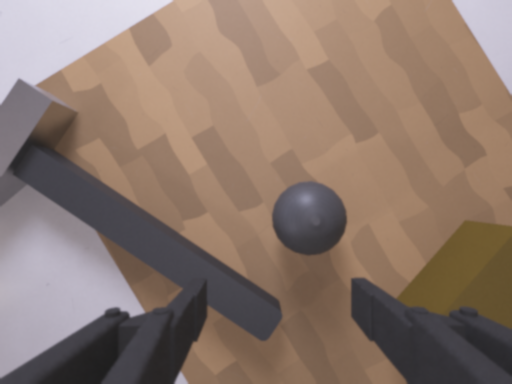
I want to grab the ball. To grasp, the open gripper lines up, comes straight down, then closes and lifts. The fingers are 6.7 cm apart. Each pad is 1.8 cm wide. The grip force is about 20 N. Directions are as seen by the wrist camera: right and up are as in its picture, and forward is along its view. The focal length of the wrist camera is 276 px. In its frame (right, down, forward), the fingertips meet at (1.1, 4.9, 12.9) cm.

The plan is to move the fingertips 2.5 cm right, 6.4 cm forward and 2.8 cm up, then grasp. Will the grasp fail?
No

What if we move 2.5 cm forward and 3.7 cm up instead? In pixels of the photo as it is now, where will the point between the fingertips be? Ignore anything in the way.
(275, 214)
